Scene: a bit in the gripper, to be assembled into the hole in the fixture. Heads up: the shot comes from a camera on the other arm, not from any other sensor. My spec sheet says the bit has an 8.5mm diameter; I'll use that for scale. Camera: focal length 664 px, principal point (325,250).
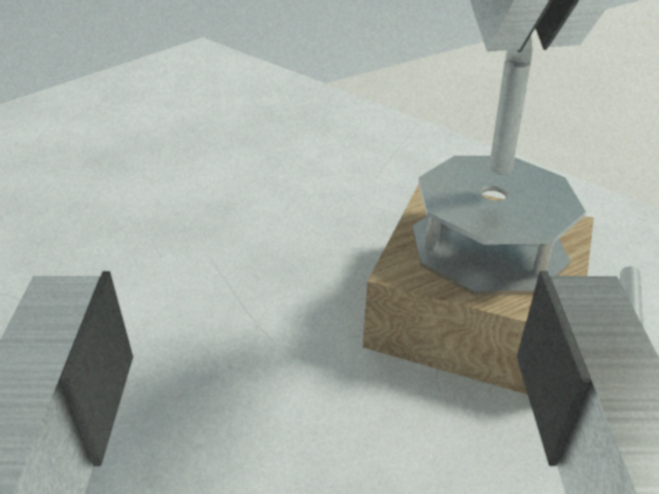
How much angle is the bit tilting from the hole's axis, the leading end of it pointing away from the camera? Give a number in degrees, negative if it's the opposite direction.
+1.1

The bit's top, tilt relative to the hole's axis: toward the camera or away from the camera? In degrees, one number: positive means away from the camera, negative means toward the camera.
-1.1

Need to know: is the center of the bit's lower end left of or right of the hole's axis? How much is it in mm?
right, 0.5 mm

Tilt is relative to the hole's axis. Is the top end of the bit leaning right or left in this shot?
Left.
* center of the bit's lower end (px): (500,170)
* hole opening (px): (494,193)
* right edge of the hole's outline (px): (506,195)
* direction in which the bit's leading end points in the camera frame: [0.02, 0.79, 0.61]
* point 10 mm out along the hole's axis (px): (499,169)
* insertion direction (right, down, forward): [-0.01, 0.79, 0.61]

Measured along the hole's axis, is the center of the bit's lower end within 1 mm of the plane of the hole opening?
no
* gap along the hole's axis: 10.5 mm
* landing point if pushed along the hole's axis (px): (495,194)
